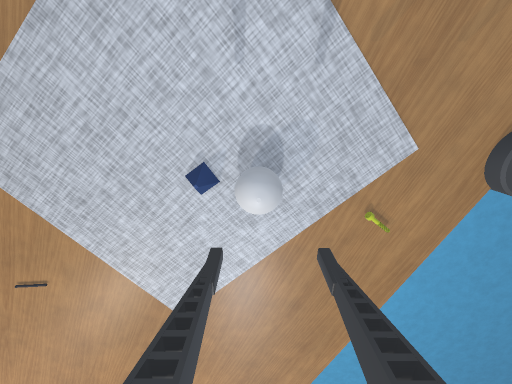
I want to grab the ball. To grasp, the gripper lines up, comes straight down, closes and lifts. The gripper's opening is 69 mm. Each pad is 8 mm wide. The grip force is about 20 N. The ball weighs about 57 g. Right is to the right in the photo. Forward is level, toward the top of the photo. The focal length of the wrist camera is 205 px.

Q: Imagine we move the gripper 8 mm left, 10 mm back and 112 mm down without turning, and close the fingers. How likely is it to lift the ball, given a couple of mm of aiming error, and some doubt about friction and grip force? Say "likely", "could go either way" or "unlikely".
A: could go either way
